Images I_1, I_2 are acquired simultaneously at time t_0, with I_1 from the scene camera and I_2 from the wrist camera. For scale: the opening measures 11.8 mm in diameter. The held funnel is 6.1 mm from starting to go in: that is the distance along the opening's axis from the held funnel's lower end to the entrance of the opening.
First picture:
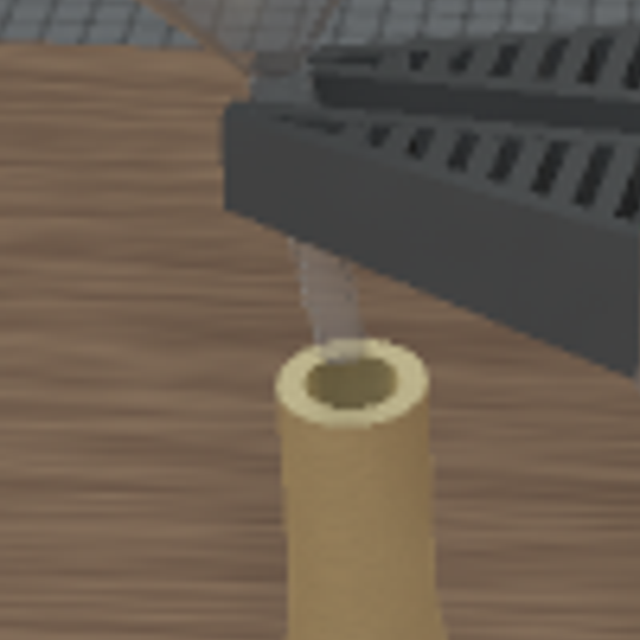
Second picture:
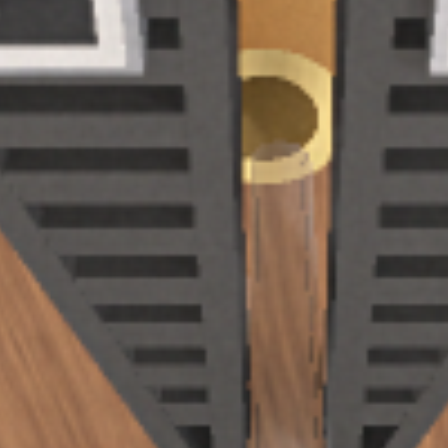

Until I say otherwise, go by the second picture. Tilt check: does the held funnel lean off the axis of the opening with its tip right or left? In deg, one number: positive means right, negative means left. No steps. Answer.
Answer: -1

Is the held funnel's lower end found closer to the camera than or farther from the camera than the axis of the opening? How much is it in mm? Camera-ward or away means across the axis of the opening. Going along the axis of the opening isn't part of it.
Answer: Farther, 0.3 mm

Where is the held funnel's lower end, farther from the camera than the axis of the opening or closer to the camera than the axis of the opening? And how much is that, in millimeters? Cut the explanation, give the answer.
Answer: Farther, 0.3 mm

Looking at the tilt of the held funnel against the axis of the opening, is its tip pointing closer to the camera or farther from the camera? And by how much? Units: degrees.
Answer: Closer, 9°

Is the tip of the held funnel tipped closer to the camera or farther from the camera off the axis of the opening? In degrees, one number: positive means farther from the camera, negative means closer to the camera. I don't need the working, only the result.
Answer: -9

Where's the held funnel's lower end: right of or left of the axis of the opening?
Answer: Right

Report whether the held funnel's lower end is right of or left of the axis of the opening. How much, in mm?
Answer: Right, 1.8 mm
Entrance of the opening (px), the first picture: (352, 381)
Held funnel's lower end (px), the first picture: (343, 349)
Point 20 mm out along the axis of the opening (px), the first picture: (345, 248)
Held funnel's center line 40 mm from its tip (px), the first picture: (277, 72)
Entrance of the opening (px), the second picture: (264, 119)
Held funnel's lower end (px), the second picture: (280, 160)
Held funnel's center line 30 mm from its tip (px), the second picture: (286, 411)
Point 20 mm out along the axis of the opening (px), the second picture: (263, 254)
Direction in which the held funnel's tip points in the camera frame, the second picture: [-0.02, -0.87, 0.48]
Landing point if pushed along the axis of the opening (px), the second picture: (280, 122)
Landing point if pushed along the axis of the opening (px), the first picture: (345, 389)

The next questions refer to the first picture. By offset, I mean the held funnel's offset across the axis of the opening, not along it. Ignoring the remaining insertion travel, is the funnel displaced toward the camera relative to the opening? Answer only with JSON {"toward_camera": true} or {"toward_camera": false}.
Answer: {"toward_camera": true}

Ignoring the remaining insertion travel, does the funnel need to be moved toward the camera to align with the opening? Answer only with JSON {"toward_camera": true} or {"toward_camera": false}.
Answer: {"toward_camera": false}
